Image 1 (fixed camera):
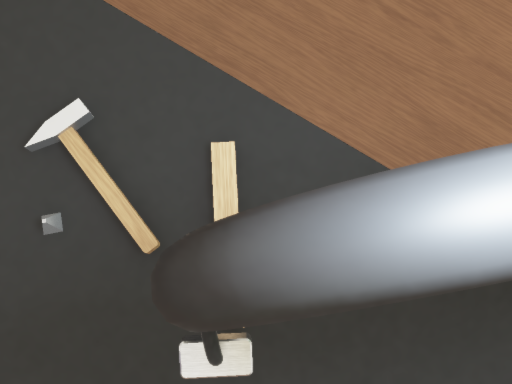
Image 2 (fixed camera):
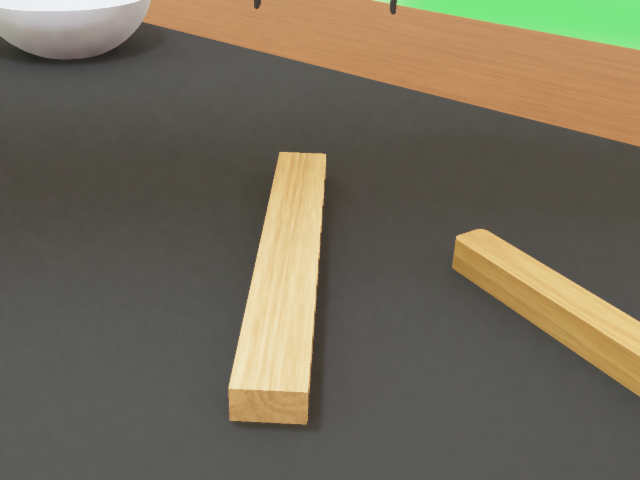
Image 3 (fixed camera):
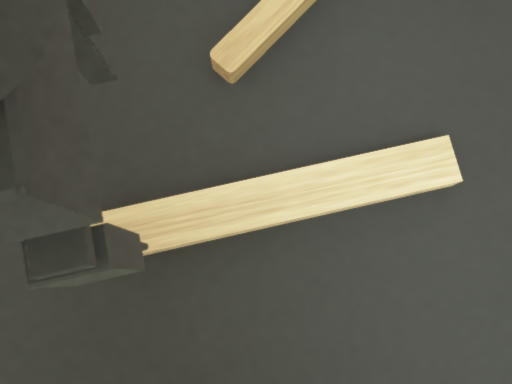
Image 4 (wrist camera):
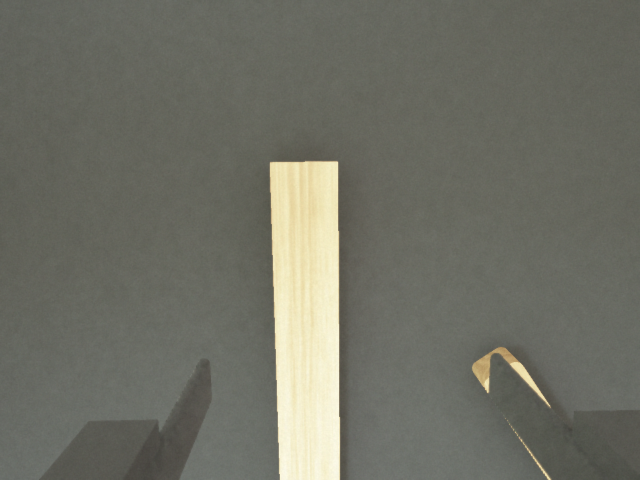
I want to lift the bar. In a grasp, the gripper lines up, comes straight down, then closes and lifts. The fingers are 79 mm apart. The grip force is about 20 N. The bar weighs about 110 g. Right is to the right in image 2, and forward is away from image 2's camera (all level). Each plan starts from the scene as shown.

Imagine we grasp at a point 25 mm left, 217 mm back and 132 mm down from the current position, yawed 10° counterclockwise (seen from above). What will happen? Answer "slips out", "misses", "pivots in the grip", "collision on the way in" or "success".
slips out

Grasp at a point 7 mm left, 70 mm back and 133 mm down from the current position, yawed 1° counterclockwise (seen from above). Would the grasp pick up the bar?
Yes

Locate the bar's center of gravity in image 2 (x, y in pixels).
[289, 254]

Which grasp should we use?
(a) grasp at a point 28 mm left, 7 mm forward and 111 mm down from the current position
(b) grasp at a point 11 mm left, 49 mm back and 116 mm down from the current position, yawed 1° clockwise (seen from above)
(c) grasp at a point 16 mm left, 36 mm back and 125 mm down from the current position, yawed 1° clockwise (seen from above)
(c)

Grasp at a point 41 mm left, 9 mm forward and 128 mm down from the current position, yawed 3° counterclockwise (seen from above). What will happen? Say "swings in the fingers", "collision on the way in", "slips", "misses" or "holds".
collision on the way in

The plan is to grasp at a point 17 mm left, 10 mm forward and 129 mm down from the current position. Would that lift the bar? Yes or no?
Yes

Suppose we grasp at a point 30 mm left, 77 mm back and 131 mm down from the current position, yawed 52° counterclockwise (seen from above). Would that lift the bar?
No

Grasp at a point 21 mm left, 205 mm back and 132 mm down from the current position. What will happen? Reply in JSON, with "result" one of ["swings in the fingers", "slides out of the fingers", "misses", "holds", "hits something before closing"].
{"result": "holds"}

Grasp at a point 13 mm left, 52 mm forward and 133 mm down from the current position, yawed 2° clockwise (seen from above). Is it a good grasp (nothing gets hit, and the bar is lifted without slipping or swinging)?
Yes

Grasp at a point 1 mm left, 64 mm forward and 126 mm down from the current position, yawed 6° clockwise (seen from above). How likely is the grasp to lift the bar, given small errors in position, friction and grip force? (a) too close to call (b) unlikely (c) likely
a
